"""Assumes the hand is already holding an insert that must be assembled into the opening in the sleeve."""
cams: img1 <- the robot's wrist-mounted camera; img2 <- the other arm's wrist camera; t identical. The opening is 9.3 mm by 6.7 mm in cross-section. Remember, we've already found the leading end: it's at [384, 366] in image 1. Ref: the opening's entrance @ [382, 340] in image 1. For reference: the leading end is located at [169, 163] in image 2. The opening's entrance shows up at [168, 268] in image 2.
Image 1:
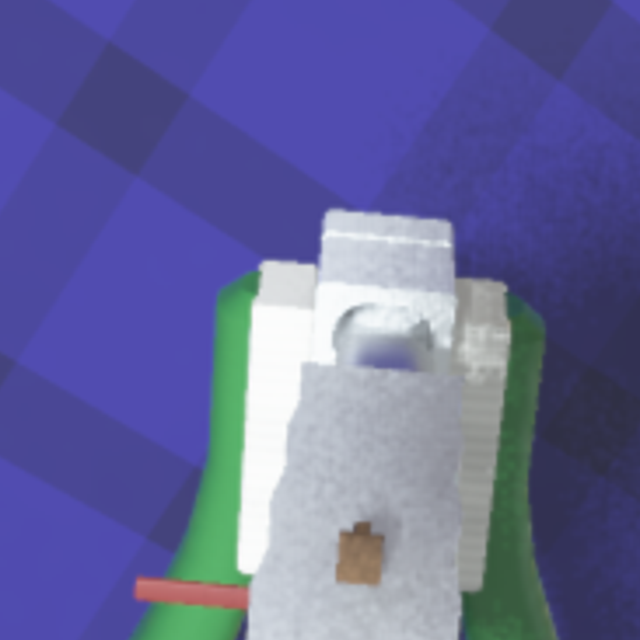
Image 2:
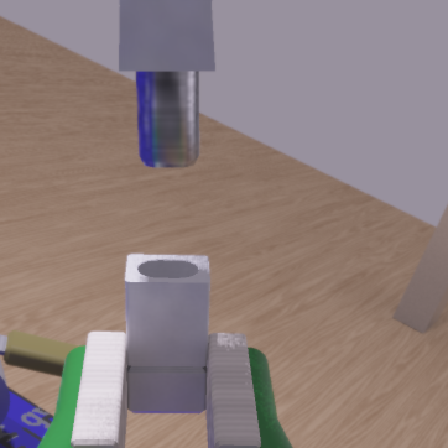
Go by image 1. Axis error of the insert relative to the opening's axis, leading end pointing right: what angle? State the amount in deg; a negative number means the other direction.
1

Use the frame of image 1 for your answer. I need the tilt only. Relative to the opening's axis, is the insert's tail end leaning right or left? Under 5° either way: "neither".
neither

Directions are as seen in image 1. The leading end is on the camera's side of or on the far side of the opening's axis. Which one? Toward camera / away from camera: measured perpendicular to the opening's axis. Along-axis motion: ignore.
camera's side

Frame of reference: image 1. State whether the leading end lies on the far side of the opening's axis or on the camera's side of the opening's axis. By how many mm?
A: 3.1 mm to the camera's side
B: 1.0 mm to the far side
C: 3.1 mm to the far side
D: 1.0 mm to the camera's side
A

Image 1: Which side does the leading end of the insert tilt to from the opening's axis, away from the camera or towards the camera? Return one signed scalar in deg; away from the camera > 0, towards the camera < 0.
4

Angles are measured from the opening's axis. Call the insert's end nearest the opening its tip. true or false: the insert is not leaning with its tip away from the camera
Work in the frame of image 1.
false
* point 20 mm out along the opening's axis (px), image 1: [380, 420]
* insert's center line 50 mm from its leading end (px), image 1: [360, 575]
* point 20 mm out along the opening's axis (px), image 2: [169, 137]
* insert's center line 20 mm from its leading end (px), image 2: [166, 15]
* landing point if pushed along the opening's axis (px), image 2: [168, 260]
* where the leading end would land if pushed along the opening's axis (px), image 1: [386, 308]
